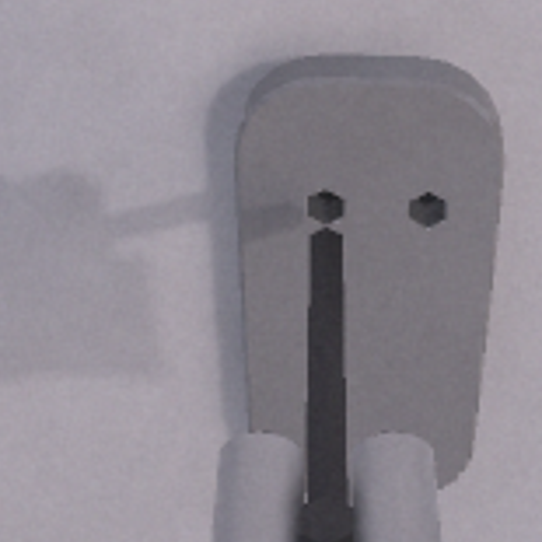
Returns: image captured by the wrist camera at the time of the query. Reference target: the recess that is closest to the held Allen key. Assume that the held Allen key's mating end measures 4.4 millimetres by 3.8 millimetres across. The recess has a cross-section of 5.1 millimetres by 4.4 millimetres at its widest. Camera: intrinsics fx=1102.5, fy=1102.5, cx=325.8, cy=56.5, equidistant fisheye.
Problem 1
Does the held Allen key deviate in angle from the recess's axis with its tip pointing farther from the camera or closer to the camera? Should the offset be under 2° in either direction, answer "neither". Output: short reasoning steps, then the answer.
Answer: If it were straight, the held Allen key would be seen about 35° from end-on
It's seen about 40° from end-on
Its back end leans 40 - 35 = 5° farther from the camera, so its tip points closer to the camera
Answer: closer
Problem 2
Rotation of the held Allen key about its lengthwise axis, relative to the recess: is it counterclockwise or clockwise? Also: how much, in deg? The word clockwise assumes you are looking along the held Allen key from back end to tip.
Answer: Unclear from this view: somewhere between 8° clockwise and 20° counterclockwise. A closer look or another angle would help.
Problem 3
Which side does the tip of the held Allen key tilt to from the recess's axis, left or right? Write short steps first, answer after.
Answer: Tip at (326, 240)
30 mm back along its center line: (326, 437)
If it were straight, that would be at (308, 421)
The difference has a component of 19.8 px right
At about 10.54 px/mm, that's 19.8 / 10.54 = 1.9 mm
Its back end leans asin(1.9 / 30) = 4° that way, so its tip points left
Answer: left
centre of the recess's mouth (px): (325, 207)
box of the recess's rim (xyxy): [307, 191, 343, 224]
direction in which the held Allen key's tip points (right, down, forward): [0.00, -0.50, 0.87]
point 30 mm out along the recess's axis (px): (307, 374)
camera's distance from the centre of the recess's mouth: 13.4 cm
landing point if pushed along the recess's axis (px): (329, 210)
